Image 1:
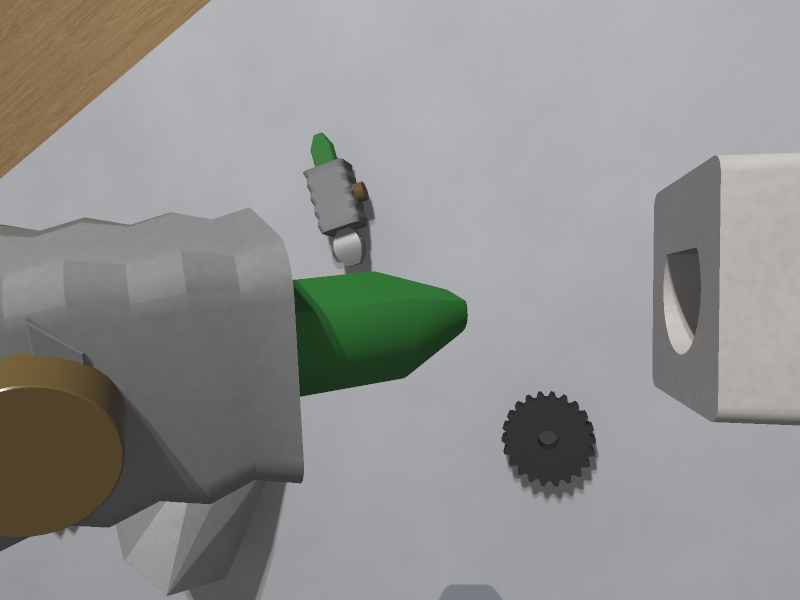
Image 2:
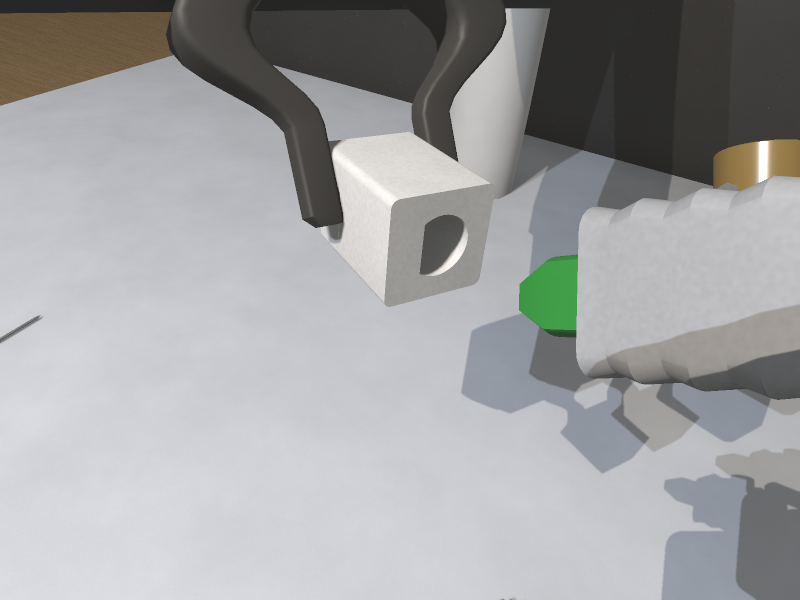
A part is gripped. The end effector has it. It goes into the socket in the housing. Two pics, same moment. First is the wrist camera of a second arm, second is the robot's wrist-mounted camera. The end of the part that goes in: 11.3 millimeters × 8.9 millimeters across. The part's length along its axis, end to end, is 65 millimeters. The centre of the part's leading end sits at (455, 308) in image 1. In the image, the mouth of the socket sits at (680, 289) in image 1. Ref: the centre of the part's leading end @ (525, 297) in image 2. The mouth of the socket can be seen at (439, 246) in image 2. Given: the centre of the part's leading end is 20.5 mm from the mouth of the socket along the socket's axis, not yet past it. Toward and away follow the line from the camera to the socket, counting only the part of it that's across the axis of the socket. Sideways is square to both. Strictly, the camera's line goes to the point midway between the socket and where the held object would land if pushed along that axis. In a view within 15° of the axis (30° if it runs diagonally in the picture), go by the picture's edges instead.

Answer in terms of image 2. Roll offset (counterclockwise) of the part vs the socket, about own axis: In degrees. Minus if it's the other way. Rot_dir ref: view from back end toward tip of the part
-18
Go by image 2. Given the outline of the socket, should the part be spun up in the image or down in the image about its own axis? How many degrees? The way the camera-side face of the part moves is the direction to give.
18 degrees down
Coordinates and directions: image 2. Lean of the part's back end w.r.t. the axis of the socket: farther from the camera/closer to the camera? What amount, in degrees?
17 degrees closer
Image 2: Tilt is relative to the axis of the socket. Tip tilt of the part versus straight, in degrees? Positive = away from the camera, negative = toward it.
+17°
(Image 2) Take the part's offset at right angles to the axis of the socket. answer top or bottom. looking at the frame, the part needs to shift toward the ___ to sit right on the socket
bottom
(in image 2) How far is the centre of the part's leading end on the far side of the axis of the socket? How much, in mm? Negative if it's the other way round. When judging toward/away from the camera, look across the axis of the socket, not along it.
0.4
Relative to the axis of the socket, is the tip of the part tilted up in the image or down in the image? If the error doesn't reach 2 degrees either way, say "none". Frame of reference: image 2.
down
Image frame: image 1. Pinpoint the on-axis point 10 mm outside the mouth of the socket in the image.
(567, 289)
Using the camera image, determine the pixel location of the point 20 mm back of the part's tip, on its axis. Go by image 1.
(242, 337)
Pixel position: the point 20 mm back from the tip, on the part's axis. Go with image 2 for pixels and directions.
(646, 294)
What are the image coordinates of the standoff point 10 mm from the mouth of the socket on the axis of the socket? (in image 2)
(473, 274)
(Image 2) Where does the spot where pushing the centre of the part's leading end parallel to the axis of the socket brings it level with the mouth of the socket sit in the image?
(449, 236)
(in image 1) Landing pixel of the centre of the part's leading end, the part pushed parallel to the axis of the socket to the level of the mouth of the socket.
(684, 310)
